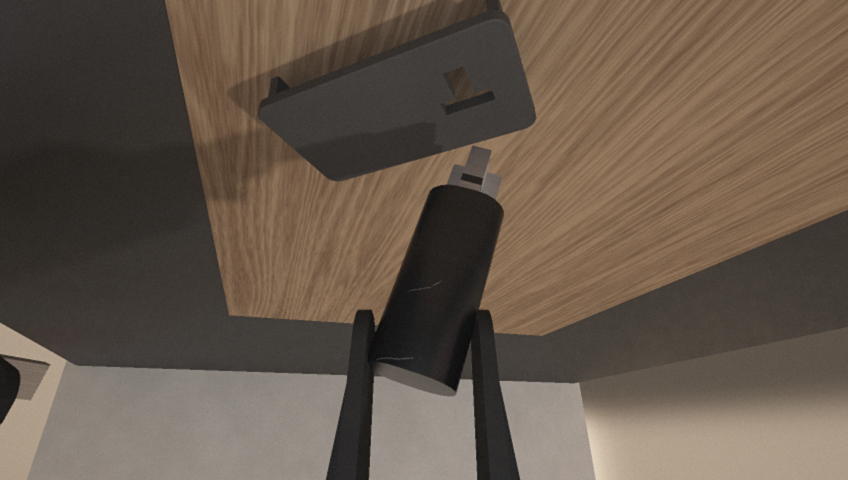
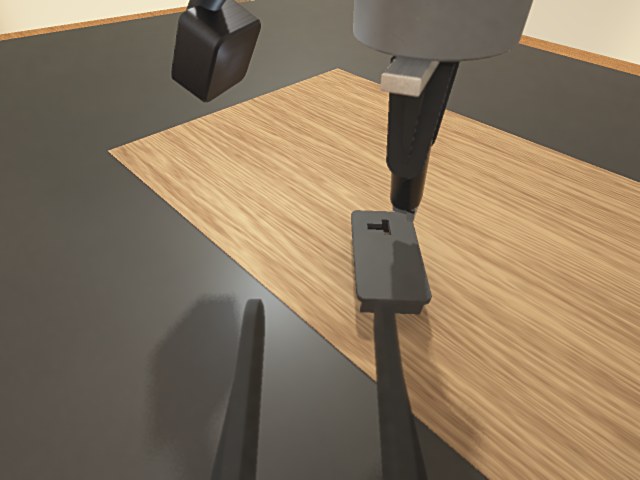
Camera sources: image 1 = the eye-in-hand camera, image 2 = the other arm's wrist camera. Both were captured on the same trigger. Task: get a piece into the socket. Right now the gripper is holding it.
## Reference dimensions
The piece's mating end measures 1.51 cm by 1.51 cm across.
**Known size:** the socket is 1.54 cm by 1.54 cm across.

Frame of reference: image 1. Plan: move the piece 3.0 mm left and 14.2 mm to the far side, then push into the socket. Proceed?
No. That move goes the wrong way. Swing the piece's tail end 18.2° right and 6.0° to the far side, pivoting on its leading end. Twist it 23.6° counterclockwise, as seen from its tail end. Shift the piece 3.0 mm left and 14.2 mm to the near side. Then push it straight in.

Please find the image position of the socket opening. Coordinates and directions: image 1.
[462, 89]

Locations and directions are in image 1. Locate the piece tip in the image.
[479, 164]

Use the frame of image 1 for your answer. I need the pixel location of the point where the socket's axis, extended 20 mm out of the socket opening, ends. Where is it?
[466, 146]

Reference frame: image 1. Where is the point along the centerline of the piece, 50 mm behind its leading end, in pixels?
[428, 319]

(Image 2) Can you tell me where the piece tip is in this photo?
[404, 210]

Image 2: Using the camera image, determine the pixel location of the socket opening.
[378, 226]

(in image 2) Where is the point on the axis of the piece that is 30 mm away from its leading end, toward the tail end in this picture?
[408, 181]

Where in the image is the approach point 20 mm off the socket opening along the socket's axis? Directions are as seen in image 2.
[383, 203]

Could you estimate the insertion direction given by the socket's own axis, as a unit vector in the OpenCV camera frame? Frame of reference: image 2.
[-0.04, 0.71, 0.70]

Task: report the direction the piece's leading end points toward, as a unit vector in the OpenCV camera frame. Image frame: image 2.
[0.14, 0.48, 0.86]

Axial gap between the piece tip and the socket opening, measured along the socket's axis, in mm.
15.9 mm

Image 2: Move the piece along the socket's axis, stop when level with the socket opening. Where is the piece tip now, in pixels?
[400, 228]

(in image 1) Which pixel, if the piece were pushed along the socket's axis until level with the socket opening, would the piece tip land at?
[475, 122]

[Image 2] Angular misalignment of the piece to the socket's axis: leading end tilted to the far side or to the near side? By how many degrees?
far side, 18.4°

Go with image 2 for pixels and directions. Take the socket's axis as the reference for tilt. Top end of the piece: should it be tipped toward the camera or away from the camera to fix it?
away
